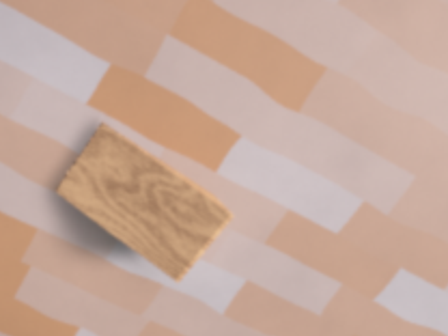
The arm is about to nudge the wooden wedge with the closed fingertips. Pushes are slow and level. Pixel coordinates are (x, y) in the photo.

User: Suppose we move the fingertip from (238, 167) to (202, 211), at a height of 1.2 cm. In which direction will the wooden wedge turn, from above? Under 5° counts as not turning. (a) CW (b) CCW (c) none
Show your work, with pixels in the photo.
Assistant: In the photo, it goes mostly down.
The center of mass is at (154, 208).
The push's line passes right of the center of mass.
Pushing down, right of the center of mass, turns it clockwise.
Answer: a
